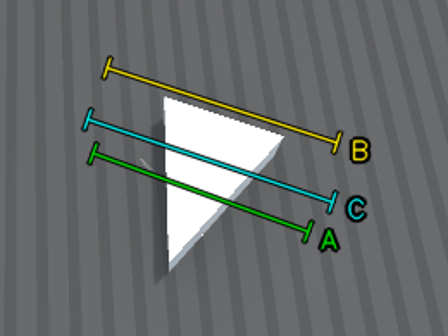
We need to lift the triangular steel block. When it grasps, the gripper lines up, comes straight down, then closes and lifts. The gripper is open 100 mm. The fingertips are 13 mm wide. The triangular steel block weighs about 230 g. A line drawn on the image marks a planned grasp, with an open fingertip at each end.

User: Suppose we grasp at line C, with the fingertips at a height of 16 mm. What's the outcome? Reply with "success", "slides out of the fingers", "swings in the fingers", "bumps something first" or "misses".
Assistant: success
